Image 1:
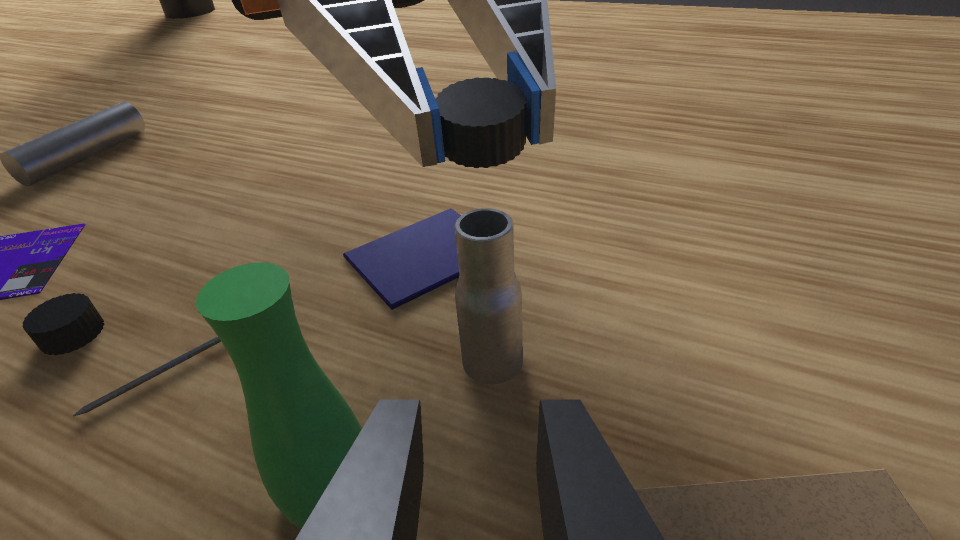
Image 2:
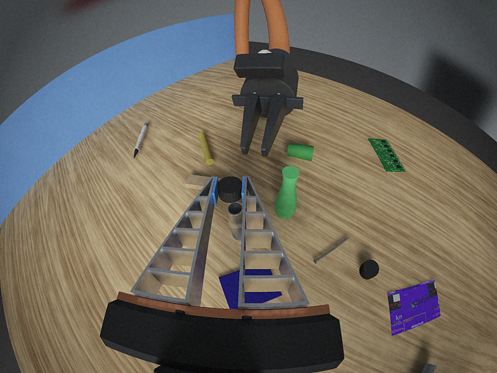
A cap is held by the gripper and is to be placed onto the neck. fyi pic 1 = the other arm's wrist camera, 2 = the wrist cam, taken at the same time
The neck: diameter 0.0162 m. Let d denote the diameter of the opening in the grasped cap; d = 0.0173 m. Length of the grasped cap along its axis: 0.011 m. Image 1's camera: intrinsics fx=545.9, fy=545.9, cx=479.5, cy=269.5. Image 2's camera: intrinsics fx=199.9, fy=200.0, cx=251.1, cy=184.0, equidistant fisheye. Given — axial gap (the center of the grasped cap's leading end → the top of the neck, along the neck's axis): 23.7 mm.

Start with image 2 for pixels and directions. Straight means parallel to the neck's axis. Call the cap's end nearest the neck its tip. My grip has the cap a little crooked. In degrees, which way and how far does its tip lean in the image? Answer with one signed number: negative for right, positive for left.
4°
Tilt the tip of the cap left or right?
Right
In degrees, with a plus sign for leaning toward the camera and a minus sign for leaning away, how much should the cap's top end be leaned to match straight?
+9°
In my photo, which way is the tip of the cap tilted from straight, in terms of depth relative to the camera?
Toward the camera
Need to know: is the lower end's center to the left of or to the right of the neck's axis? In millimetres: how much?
left, 1.2 mm
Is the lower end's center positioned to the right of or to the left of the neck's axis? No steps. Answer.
left
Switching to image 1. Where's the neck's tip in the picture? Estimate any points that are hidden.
[483, 223]
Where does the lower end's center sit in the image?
[482, 141]
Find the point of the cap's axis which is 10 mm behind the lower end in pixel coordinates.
[480, 105]
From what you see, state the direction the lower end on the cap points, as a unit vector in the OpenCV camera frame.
[0.05, 0.67, 0.74]
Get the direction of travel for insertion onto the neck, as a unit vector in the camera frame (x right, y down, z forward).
[0.06, 0.78, 0.62]
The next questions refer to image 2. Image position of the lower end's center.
[230, 194]
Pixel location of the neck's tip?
[235, 208]
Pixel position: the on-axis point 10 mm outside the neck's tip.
[233, 202]
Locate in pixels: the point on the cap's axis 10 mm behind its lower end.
[229, 185]
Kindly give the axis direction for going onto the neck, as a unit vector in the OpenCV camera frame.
[0.04, 0.63, 0.77]
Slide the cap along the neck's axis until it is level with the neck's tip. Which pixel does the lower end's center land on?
[233, 208]
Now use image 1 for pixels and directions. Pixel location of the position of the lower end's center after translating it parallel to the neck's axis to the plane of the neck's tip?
[487, 221]
